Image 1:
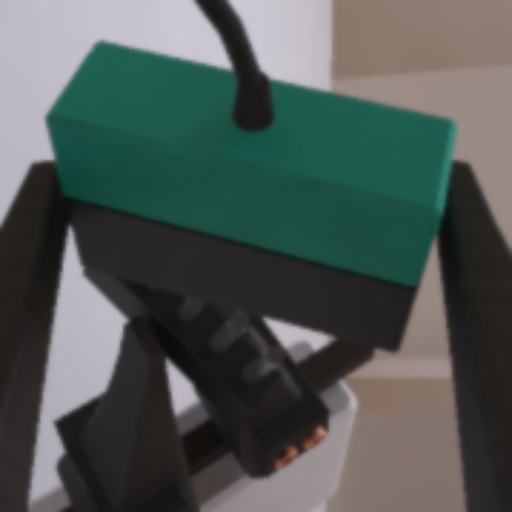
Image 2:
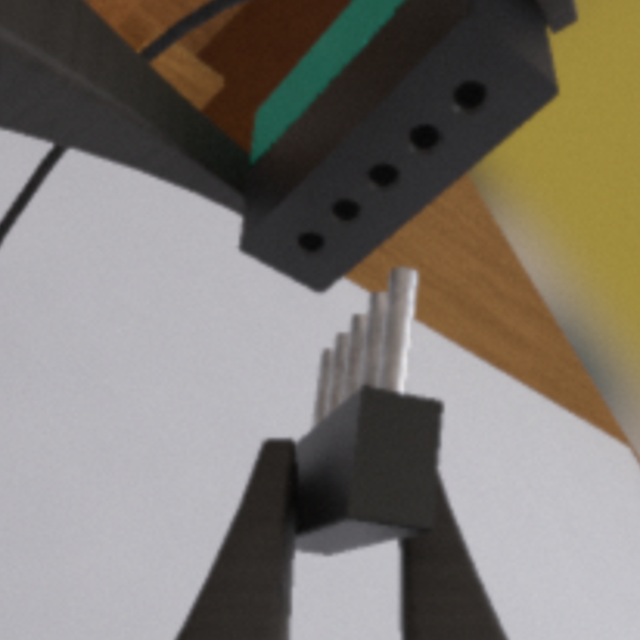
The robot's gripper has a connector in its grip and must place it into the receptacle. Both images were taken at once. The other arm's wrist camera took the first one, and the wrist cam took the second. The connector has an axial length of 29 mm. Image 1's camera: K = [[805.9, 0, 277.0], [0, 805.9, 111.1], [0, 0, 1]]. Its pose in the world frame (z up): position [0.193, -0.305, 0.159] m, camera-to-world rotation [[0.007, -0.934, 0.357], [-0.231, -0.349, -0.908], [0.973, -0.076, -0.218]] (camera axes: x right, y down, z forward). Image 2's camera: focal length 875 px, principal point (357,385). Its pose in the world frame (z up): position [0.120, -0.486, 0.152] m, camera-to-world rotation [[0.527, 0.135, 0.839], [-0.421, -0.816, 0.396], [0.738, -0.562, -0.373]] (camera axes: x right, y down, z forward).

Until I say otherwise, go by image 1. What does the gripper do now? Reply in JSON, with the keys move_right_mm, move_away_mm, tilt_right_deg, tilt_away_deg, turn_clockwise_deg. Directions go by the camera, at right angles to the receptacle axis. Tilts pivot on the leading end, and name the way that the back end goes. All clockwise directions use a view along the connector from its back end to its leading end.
{"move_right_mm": 6.8, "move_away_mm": -6.4, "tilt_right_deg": 15, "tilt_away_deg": -14, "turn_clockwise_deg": 22}
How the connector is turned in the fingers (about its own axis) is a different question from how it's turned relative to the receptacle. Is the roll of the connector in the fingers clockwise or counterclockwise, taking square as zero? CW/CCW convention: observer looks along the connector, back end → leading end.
Clockwise
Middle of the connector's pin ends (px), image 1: (205,287)
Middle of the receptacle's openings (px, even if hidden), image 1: (249,263)
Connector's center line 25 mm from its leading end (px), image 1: (175,327)
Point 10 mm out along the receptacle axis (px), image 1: (248,299)
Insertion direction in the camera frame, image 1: [0.04, -0.69, -0.72]
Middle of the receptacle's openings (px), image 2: (383,177)
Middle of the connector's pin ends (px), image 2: (362,317)
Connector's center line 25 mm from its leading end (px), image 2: (340,510)
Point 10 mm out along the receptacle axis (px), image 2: (383,231)
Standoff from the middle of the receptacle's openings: 17 mm
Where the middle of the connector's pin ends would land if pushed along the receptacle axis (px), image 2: (364,227)
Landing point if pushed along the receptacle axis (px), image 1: (203,229)
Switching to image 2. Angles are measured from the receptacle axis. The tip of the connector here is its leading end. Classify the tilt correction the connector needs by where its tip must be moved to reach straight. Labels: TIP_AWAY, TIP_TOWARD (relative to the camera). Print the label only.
TIP_AWAY
